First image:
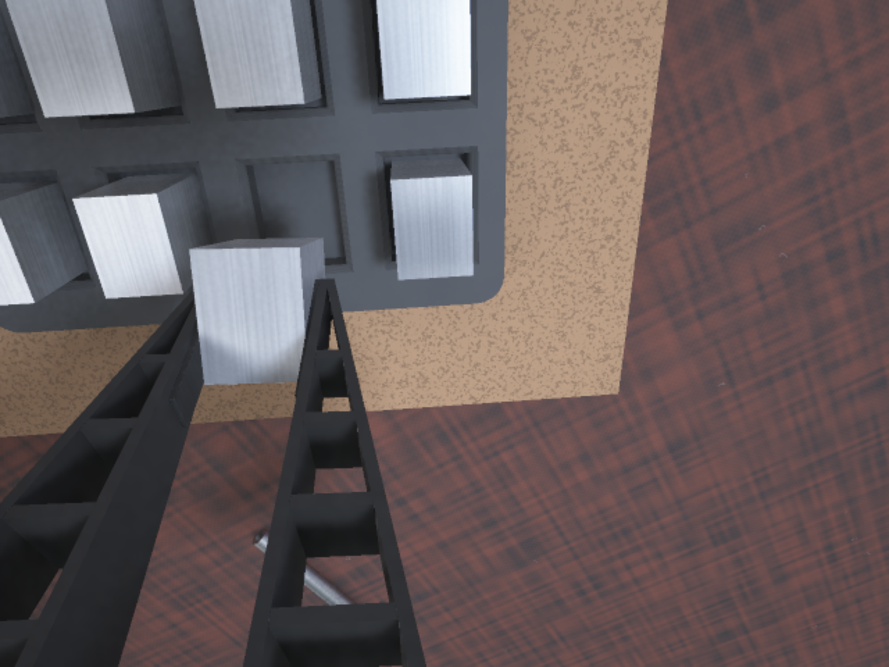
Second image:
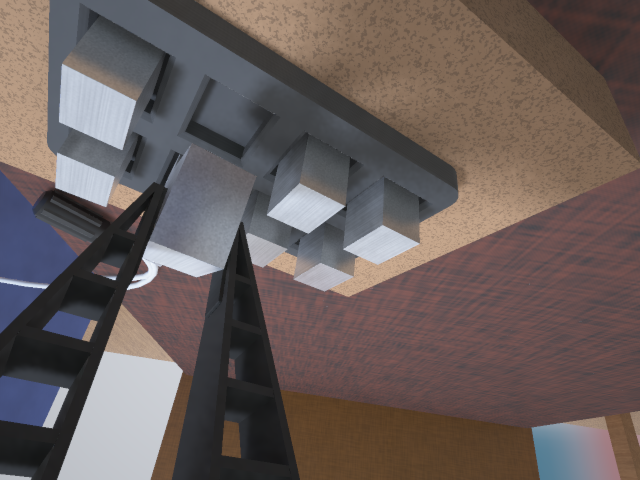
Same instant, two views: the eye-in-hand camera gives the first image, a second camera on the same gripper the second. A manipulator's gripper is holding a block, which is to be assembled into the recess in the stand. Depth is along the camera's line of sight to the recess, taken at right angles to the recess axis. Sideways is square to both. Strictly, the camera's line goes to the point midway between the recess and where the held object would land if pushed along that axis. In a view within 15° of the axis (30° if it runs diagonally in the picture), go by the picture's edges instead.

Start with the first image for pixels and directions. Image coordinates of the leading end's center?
[284, 292]

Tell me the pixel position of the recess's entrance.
[297, 218]

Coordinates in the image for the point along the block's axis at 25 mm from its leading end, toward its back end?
[256, 313]

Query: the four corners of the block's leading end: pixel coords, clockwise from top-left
[237, 239], [323, 237], [329, 343], [247, 345]

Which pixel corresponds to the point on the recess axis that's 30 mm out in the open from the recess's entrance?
[274, 251]

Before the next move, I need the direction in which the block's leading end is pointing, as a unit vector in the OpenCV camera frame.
[-0.05, -0.22, 0.98]

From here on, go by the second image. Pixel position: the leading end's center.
[211, 174]

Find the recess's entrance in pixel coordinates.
[226, 126]

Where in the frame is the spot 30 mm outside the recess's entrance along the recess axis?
[203, 190]

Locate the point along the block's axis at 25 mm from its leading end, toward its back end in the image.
[181, 249]

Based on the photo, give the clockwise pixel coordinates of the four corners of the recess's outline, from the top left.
[208, 81], [273, 117], [239, 162], [183, 135]

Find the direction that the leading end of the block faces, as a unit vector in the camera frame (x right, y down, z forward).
[0.25, -0.90, 0.35]

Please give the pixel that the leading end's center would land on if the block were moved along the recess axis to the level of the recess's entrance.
[234, 108]

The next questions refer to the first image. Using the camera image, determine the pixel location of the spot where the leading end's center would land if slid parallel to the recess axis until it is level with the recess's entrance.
[305, 253]

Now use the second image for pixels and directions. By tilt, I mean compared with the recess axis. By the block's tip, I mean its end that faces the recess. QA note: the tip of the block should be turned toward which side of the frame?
Left

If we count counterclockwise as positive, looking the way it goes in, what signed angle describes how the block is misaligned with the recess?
-3°

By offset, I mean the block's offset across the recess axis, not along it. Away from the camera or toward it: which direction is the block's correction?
Away from the camera.

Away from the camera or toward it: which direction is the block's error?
Toward the camera.

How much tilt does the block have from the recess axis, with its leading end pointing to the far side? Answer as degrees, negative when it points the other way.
-13

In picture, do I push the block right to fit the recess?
No

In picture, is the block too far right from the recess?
Yes

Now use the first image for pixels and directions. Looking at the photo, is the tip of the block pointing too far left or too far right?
It's pointing too far right.

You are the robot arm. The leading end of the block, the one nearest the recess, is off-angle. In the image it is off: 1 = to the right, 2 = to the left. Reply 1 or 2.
1

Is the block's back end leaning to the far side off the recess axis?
No

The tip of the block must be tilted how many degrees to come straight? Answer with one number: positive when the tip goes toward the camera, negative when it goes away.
+11°
